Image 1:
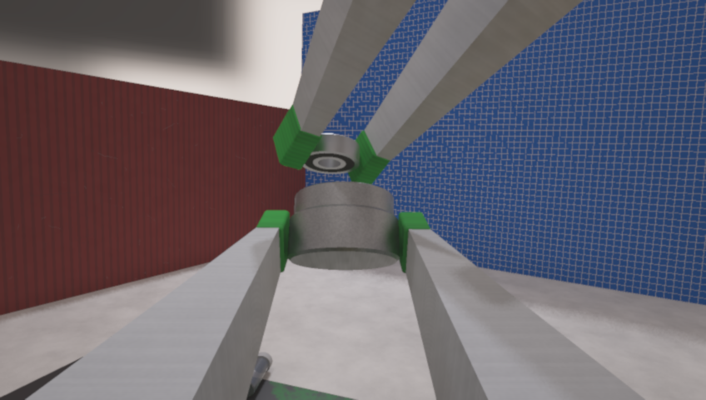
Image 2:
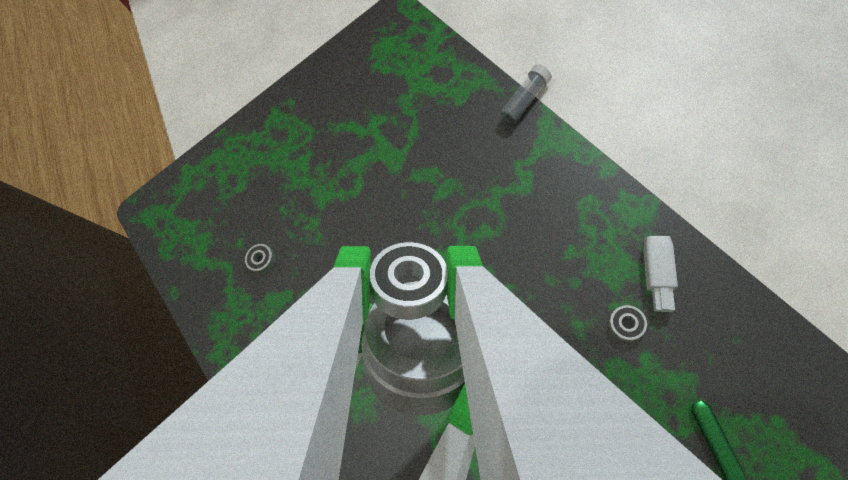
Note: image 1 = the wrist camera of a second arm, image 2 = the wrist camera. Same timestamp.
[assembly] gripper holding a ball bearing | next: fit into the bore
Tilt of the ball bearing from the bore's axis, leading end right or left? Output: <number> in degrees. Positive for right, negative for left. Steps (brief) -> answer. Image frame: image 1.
Leading end at (329, 163)
10 mm back along its center line: (330, 140)
If it were straight, that would be at (330, 140)
The difference has a component of 0.6 px right
At about 2.49 px/mm, that's 0.6 / 2.49 = 0.2 mm
Its tail end leans asin(0.2 / 10) = 1° that way, so its leading end points left
=> -1
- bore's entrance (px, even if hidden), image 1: (344, 198)
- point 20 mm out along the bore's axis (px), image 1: (345, 151)
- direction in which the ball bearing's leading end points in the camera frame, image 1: [-0.02, 0.95, -0.30]
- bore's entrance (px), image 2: (421, 326)
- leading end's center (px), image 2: (408, 286)
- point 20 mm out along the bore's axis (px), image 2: (422, 289)
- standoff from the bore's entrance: 15.3 mm
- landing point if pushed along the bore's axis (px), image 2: (409, 313)
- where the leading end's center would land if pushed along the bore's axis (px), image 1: (328, 199)
